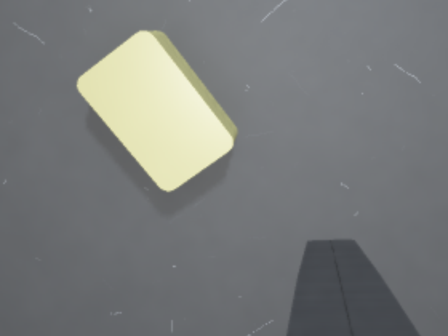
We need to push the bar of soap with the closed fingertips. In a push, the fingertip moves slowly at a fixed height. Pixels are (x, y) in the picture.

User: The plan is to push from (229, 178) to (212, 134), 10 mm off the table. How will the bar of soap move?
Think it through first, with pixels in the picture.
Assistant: In the picture, it goes mostly up.
The center of mass is at (162, 110).
The push's line passes right of the center of mass.
Pushing up, right of the center of mass, turns it counterclockwise.
Answer: It slides, and turns counterclockwise by about 10° (seen from above).
